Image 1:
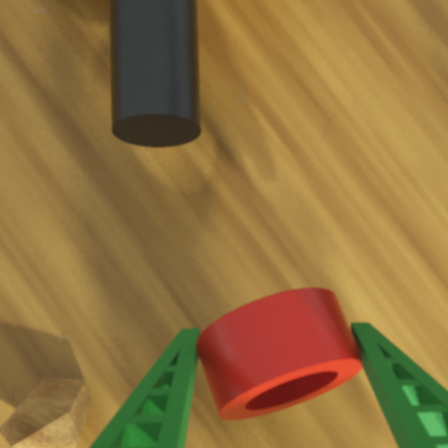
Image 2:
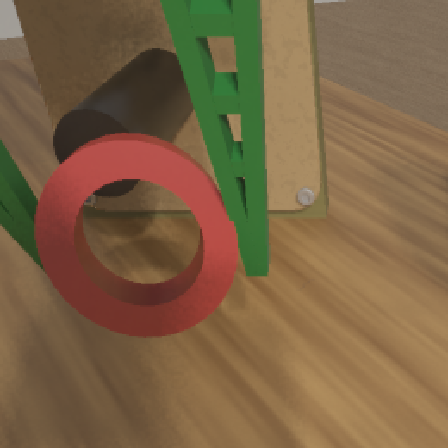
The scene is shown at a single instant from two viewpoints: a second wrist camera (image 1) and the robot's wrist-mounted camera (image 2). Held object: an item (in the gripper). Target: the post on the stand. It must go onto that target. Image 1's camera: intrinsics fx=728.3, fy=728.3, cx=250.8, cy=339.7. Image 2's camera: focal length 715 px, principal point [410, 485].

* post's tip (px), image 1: [156, 131]
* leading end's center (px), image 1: [266, 322]
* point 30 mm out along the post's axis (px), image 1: [159, 257]
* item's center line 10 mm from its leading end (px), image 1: [280, 362]
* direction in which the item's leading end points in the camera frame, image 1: [-0.32, -0.90, 0.29]
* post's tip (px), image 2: [97, 155]
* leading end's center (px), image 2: [142, 227]
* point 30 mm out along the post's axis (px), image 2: [53, 201]
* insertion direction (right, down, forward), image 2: [0.00, -0.68, 0.74]
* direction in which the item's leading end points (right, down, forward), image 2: [-0.29, -0.48, 0.83]
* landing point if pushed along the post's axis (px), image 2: [194, 151]
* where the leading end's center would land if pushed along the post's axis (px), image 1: [258, 126]
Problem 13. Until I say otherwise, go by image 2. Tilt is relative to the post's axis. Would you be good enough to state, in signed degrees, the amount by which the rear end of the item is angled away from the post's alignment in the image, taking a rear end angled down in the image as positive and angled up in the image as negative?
-12°
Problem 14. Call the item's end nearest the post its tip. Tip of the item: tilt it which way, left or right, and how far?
17° to the right
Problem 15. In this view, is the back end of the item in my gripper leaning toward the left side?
No
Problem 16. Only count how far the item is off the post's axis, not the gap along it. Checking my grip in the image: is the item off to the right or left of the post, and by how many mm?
Right, 24.1 mm
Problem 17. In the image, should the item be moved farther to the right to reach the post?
No
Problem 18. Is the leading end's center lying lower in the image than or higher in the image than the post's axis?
higher
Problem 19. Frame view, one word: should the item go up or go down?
down
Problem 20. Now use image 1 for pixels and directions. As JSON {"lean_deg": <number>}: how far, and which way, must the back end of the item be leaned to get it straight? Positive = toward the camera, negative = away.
{"lean_deg": -13}
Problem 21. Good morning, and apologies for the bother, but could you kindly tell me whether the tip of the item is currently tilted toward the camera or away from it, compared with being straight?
Away
